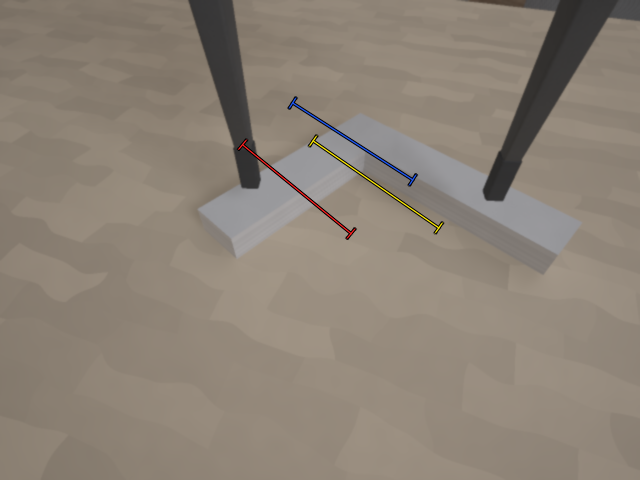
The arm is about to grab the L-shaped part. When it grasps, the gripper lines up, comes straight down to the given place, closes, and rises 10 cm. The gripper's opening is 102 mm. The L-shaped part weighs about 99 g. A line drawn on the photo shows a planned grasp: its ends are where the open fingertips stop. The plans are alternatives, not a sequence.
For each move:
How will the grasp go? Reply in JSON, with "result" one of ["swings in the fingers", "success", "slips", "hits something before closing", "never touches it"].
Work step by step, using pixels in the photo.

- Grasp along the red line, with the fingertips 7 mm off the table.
Open fingertips: (242, 144) and (351, 233)
Way in: clear.
The fingers overlap it by 9 mm from their tips.
Width at the pads: 28 mm
Once gripped, the pads press on it head-on.
Weight: about 99 g
Center of mass: (377, 184), 48 mm horizontally from the middle of where it's gripped
The pads can hold that.
Answer: {"result": "success"}

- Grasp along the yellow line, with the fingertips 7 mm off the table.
Open fingertips: (313, 140) and (438, 227)
Way in: clear.
The fingers overlap it by 9 mm from their tips.
Width at the pads: 28 mm
Once gripped, the pads press on it head-on.
Weight: about 99 g
Center of mass: (377, 184), 34 mm horizontally from the middle of where it's gripped
The pads can hold that.
Answer: {"result": "success"}
